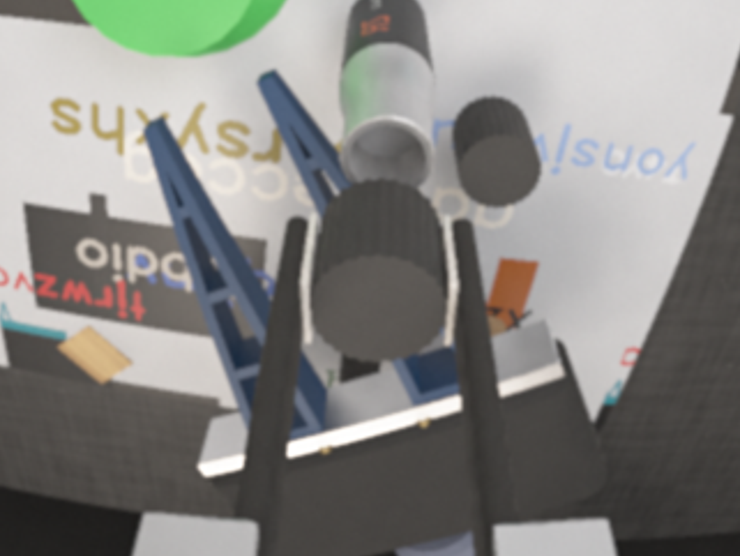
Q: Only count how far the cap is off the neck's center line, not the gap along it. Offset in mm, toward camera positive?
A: -14.6 mm
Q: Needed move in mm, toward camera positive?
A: 14.6 mm
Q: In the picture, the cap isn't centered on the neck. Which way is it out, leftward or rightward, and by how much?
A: Leftward, 1.4 mm
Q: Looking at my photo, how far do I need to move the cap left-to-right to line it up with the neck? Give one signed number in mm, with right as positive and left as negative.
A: +1.4 mm
